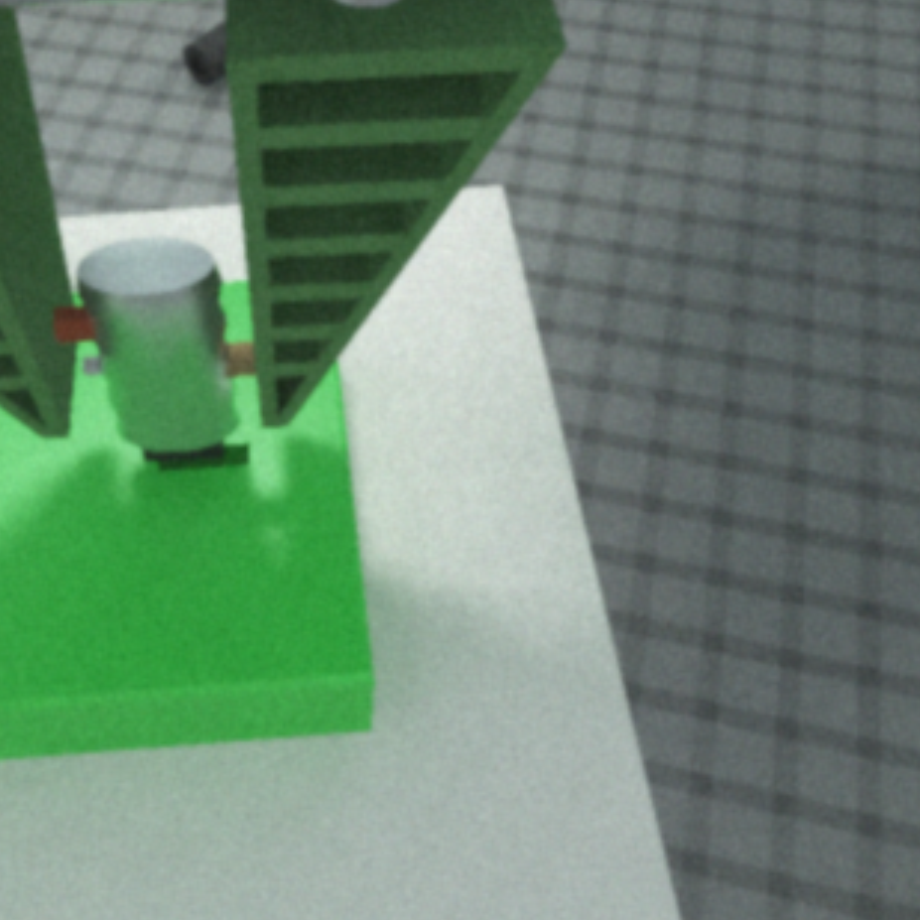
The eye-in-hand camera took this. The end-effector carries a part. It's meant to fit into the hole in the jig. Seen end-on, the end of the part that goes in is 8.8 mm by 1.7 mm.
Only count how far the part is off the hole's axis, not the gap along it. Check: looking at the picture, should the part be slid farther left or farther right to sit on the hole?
Farther right

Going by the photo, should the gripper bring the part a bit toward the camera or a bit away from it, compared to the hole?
A bit toward the camera, 0.8 mm.
